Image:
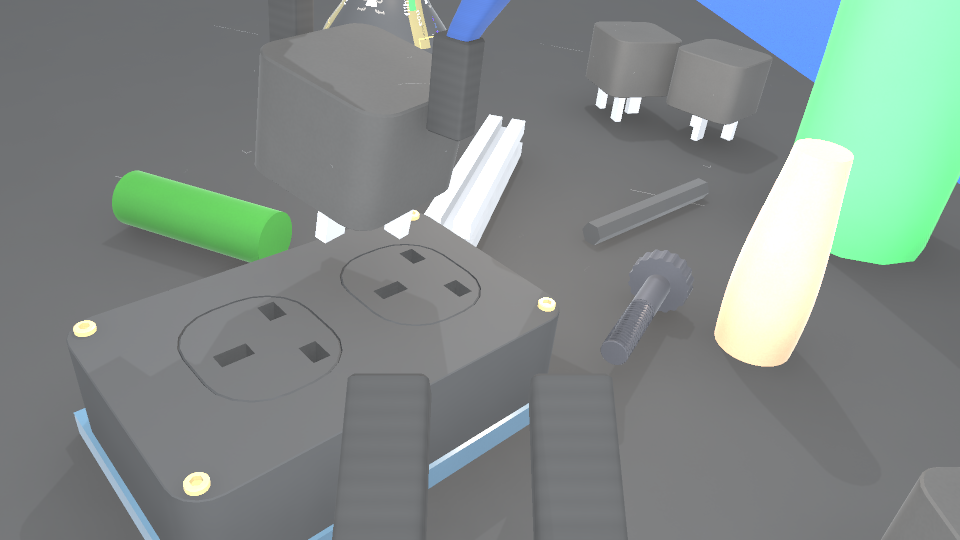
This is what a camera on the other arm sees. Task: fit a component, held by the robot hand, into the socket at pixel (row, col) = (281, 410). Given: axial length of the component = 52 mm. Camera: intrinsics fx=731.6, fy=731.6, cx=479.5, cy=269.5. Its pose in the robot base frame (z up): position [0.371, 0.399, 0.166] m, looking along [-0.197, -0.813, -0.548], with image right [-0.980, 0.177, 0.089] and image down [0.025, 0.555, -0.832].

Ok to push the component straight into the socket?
No. Swing the component's back end 7.4° left and 5.4° away from the camera, pivoting on its tip. Twist it 13.1° clockwise, as seen from its back end. Shift the component 19.1 mm right and 7.4 mm toward the camera. Then guide it straight in.
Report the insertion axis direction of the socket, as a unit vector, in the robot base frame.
[0.00, 0.00, -1.00]
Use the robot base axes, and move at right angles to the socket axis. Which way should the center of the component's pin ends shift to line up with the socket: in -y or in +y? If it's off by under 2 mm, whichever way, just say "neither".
+y
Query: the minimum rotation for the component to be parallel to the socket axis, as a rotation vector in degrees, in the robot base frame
[6, 7, 0]
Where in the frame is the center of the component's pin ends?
(347, 227)
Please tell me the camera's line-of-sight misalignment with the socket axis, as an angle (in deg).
55.4
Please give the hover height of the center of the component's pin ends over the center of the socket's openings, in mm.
14.5
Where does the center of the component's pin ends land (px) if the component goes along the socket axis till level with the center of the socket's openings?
(348, 267)
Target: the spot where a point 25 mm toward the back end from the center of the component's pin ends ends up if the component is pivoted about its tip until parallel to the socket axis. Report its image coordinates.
(346, 150)
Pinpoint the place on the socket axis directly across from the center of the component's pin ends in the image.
(412, 241)
